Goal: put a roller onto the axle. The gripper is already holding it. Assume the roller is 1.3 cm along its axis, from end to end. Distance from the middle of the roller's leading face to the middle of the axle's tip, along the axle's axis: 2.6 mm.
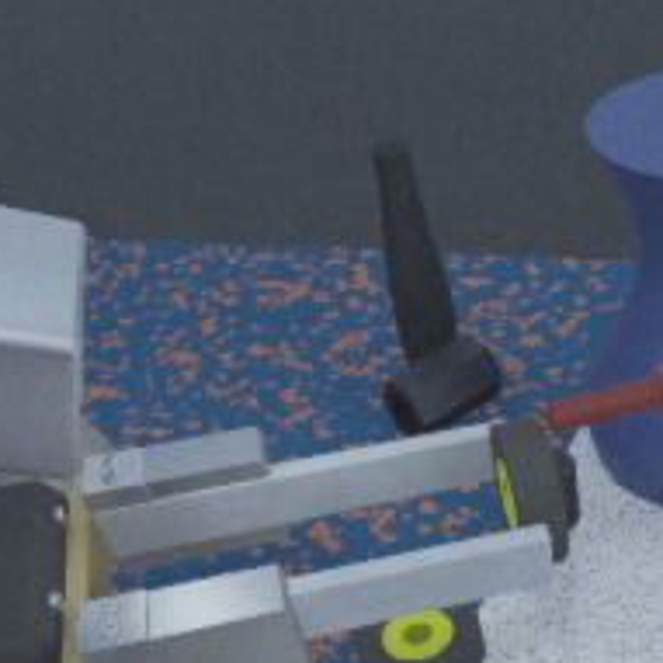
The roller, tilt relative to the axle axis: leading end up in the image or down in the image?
Down
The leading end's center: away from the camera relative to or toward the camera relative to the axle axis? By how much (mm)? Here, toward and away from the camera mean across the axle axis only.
Hard to tell from this view: probably between 2.0 mm toward and 20.0 mm away. I'd look again from closer, or from another side.
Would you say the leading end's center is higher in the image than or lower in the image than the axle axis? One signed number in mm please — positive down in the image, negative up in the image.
+19.0
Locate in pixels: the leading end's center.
[549, 489]
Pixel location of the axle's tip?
[549, 419]
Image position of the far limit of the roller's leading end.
[538, 490]
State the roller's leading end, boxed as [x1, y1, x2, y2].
[530, 415, 569, 561]
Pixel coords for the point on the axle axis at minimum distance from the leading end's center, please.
[540, 421]
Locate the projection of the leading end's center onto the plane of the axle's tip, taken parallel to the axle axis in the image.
[558, 487]
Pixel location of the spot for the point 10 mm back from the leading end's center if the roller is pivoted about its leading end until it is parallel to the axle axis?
[516, 498]
